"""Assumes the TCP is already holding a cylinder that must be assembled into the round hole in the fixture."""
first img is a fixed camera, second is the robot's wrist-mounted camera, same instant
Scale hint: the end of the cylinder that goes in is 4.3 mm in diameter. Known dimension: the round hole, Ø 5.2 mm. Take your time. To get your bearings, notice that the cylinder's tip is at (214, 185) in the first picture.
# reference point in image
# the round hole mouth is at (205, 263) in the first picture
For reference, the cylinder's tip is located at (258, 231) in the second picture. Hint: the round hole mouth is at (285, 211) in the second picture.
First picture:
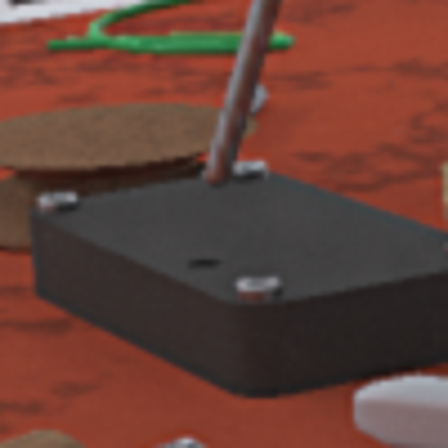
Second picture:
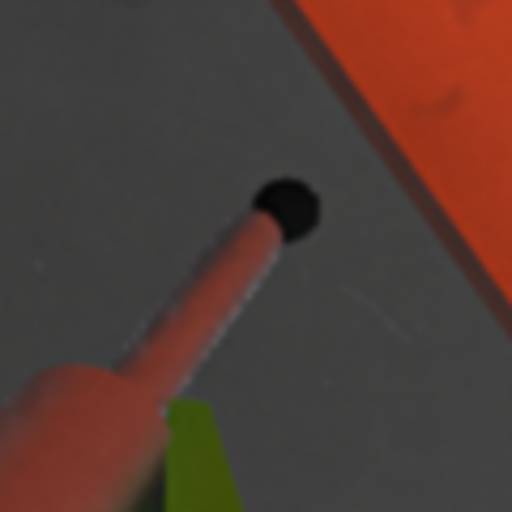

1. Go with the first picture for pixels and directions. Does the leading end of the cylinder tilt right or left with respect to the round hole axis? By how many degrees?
left, 19°
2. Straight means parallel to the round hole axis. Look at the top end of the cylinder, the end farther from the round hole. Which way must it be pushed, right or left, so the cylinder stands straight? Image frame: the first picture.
Left
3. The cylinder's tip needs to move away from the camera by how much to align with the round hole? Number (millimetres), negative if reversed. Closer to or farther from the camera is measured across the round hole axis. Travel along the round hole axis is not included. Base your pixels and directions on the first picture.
4.6
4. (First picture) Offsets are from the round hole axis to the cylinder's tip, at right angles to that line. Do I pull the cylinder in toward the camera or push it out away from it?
Push it out away from the camera, 4.6 mm.
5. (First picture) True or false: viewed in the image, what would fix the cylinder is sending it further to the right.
False
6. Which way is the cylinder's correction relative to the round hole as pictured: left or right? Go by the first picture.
Left
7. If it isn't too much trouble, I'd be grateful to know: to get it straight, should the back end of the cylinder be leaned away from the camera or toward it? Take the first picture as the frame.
Away
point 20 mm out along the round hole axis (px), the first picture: (196, 138)
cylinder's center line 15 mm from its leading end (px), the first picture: (240, 95)
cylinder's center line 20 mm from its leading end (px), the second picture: (172, 342)
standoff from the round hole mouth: 13.3 mm
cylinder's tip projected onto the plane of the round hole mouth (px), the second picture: (245, 158)
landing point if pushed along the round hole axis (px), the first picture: (220, 269)
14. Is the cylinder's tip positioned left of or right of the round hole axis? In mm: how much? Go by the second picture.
left, 2.1 mm
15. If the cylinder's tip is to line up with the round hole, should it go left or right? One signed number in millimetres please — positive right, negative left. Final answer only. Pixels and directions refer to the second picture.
2.1
